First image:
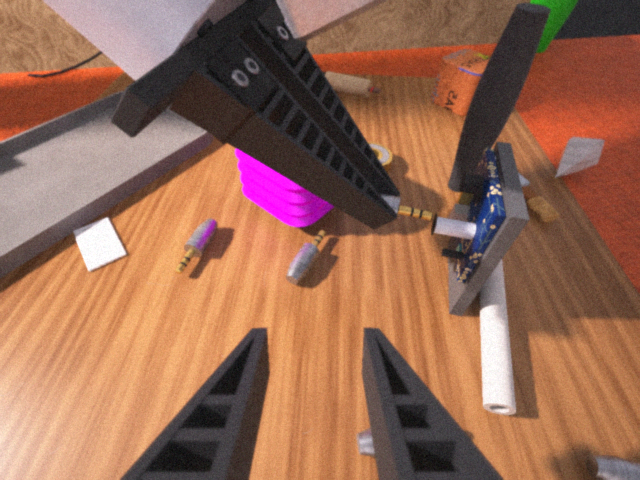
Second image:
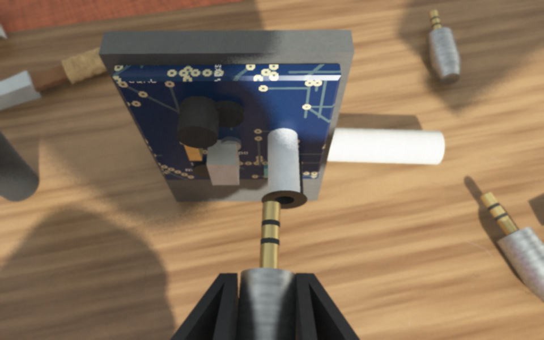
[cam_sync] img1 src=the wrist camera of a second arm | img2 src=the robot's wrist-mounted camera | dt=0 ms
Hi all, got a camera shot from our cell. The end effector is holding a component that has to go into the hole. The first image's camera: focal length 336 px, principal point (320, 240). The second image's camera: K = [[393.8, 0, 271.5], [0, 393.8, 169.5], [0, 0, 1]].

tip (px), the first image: (432, 216)
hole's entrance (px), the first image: (434, 224)
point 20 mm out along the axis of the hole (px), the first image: (384, 215)
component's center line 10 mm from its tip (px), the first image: (407, 211)
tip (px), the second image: (271, 202)
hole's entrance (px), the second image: (284, 200)
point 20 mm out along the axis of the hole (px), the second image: (287, 304)
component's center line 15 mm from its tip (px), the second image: (268, 280)
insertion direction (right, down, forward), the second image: [-0.01, -0.88, 0.47]
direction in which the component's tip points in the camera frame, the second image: [0.04, -0.88, 0.47]
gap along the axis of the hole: 1 mm
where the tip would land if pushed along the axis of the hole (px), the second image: (271, 196)
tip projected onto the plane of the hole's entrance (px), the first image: (435, 217)
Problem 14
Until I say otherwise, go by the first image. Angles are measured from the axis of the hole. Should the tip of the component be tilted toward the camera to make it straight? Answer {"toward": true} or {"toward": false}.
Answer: {"toward": false}
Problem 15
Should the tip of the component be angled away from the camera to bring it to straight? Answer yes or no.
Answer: yes
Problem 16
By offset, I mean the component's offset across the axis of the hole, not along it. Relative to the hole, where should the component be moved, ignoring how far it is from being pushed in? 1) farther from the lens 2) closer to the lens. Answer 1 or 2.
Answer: 2
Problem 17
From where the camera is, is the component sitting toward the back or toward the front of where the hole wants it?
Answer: back
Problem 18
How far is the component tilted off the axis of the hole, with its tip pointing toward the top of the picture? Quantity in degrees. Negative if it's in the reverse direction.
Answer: -2
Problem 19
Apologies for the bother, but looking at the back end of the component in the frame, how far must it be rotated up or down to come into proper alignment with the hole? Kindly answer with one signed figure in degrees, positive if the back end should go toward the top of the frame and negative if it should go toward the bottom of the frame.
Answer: -2°
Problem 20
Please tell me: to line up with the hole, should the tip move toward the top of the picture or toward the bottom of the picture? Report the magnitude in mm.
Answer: 3 mm down
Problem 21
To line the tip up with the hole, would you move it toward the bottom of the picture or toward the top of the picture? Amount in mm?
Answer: 3 mm down
